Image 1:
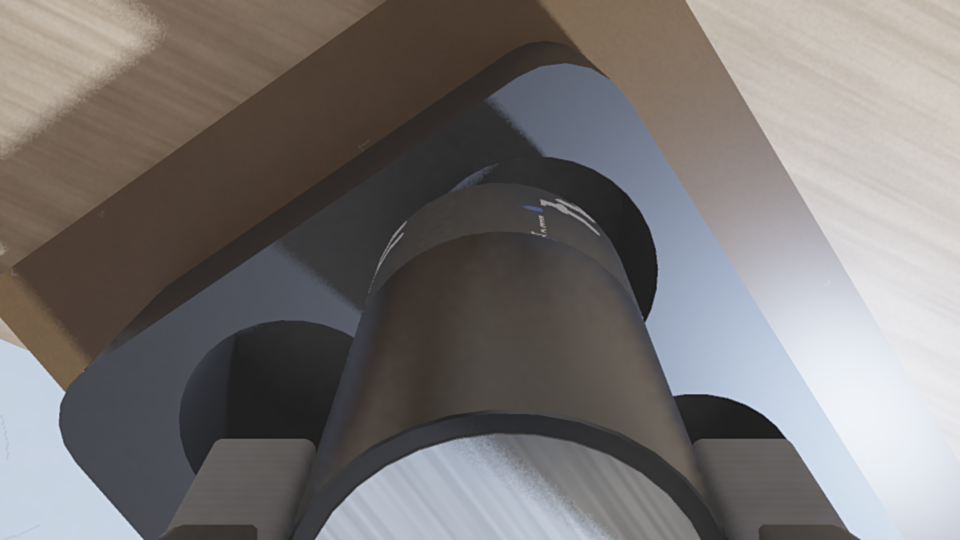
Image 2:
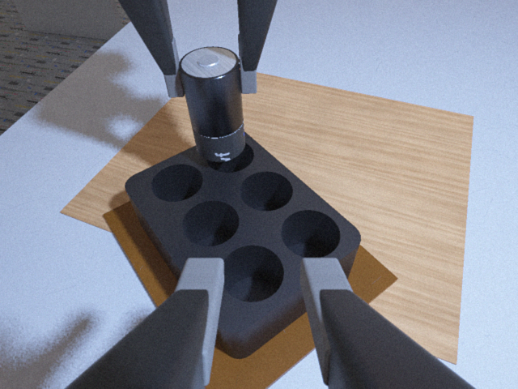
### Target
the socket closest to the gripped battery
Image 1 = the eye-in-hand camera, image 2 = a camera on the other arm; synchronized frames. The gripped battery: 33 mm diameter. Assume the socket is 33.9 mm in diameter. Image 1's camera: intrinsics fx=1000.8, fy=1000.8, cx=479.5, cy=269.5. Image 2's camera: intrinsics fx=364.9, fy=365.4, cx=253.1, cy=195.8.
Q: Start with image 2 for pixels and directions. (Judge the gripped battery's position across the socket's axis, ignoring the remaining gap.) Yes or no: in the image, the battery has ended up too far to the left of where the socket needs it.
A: Yes
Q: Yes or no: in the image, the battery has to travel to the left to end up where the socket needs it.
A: No
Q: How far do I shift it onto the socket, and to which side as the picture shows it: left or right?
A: 5 mm to the right
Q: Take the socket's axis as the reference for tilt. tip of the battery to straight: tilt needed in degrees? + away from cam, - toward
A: -2°
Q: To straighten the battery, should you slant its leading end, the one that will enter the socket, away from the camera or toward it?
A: toward
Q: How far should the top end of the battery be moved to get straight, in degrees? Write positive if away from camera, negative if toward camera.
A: +2°
